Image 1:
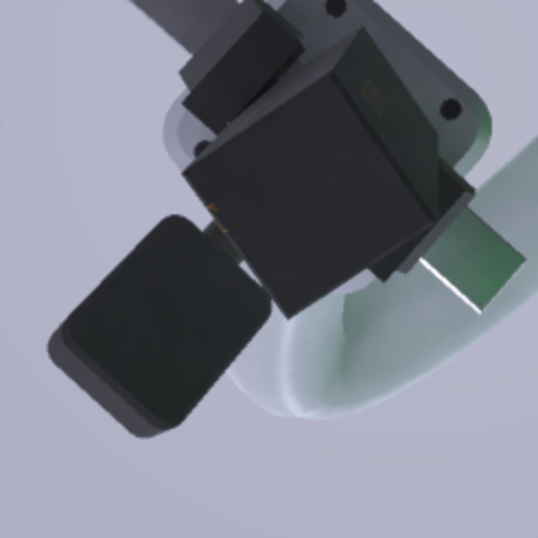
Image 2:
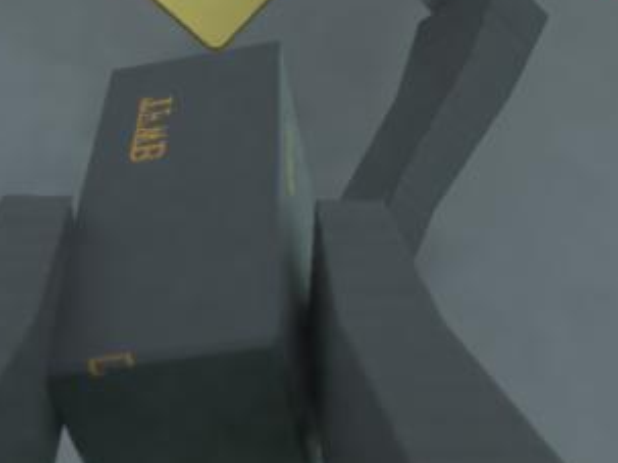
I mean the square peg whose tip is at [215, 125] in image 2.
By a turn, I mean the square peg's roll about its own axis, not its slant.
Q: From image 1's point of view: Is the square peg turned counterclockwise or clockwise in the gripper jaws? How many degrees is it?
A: clockwise, 14 degrees
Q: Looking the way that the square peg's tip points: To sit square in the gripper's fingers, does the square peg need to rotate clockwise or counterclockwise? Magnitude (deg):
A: clockwise, 14 degrees
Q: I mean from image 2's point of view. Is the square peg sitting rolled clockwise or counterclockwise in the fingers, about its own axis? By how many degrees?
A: counterclockwise, 14 degrees
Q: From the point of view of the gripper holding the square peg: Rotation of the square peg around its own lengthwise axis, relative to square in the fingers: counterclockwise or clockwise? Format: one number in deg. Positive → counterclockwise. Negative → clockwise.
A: 14
